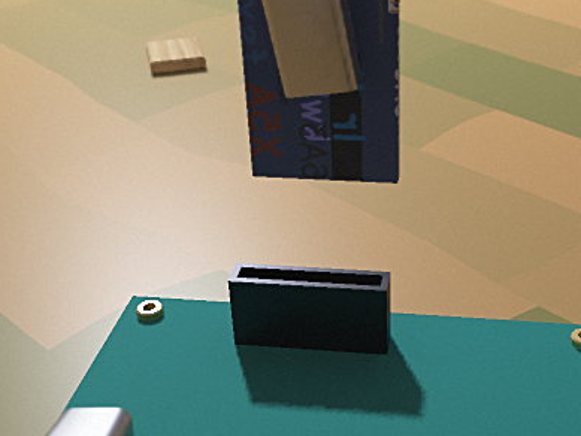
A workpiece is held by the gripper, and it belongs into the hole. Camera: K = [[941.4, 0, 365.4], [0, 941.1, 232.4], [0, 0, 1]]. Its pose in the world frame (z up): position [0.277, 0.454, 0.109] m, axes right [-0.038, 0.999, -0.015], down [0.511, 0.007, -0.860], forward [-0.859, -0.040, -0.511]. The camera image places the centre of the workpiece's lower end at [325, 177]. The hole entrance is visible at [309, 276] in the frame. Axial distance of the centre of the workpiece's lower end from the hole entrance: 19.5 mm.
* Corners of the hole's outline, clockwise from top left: [241, 266], [383, 275], [380, 286], [236, 277]
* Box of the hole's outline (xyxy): [236, 266, 383, 286]
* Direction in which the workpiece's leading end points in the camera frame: [0.01, 0.86, 0.51]
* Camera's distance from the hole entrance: 16.5 cm
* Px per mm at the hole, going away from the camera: 3.1
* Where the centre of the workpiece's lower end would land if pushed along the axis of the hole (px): [329, 276]

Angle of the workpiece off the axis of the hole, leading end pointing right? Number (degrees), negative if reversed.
0

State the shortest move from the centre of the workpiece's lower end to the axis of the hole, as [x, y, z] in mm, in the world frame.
[-0.1, -3.5, 0.0]

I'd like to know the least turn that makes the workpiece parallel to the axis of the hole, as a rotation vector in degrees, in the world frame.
[0, 0, 0]

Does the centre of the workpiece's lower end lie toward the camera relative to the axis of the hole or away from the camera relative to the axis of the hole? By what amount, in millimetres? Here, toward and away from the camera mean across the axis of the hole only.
0.5 mm toward

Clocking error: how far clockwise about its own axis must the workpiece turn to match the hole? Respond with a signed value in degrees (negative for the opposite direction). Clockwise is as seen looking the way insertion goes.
0

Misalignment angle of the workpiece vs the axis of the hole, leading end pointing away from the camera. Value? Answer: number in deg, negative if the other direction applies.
0

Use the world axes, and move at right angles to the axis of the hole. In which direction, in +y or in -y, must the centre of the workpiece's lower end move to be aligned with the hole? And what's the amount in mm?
3.5 mm -y
